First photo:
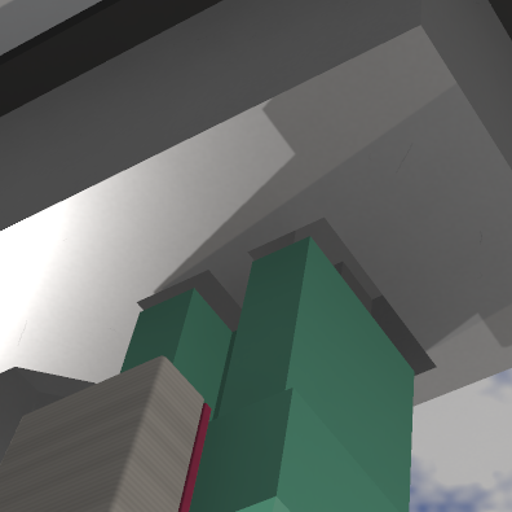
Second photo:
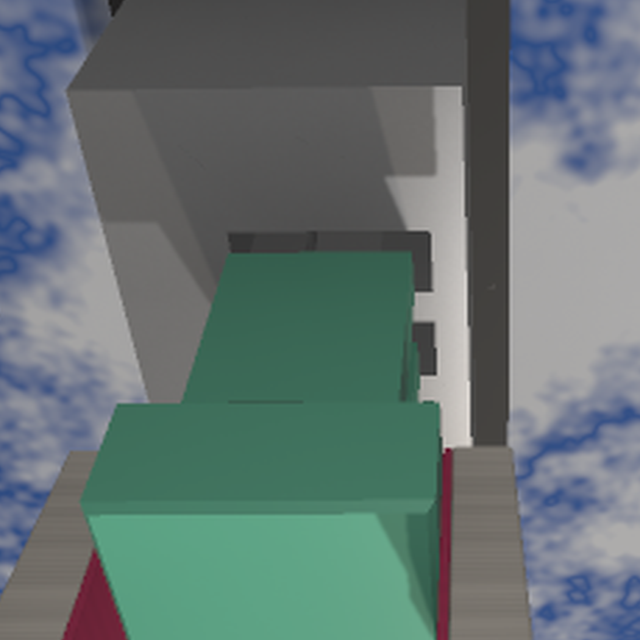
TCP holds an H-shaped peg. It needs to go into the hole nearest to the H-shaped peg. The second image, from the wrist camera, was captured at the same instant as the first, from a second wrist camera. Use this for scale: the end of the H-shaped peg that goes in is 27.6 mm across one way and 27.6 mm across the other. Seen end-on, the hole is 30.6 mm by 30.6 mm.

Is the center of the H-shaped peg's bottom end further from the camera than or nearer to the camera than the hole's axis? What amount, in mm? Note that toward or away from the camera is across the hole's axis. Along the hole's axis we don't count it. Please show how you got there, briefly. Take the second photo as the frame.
The second photo: leading end at x=329, y=315, hole at x=337, y=307
The first photo: leading end at x=280, y=337, hole at x=289, y=335
Let g be the gap along the axis, d the offset away from the second photo's camera, and s the offset to the right in the second photo
s ≈ -1.1 mm
In the second photo it looks 1.4 mm out along the axis: 0.68 g + 0.73 d = 1.4
In the first photo it looks -1.2 mm across the axis (right is positive): -0.89 d + 0.46 s = -1.2
Solving: g = 1.2 mm, d = 0.8 mm
Answer: Further, 0.8 mm

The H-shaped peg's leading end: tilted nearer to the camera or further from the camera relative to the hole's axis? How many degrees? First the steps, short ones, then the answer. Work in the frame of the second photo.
If it were straight, the H-shaped peg would be seen about 43° from end-on
It's seen about 44° from end-on
Its rear end leans 44 - 43 = 1° further from the camera, so its leading end points nearer to the camera
Answer: Nearer, 1°

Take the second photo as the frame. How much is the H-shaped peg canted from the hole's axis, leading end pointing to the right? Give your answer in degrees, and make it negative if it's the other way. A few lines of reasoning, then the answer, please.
Leading end at x=329, y=315
50 mm back along its center line: x=277, y=609
If it were straight, that would be at x=278, y=609
The difference has a component of 0.4 px to the left
At about 8.56 px/mm, that's 0.4 / 8.56 = 0.0 mm
Its rear end leans asin(0.0 / 50) = 0° that way
Answer: 0

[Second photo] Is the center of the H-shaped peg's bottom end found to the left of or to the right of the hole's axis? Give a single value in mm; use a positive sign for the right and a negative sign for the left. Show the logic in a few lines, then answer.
Leading end at x=329, y=315, hole at x=337, y=307
Gap along the axis ≈ 1.3 mm
Pushed straight in, it lands at x=330, y=310
Its miss has a component of 6.9 px to the left
Scale that way ≈ 6.34 px/mm
Offset = 6.9 / 6.34 = 1.1 mm
Answer: -1.1
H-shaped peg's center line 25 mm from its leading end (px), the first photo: x=255, y=478
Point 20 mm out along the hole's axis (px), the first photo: x=271, y=444
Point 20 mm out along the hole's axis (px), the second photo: x=321, y=403
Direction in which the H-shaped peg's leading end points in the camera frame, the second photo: [0.01, -0.55, 0.83]
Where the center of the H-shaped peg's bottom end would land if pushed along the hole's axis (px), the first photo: x=281, y=330
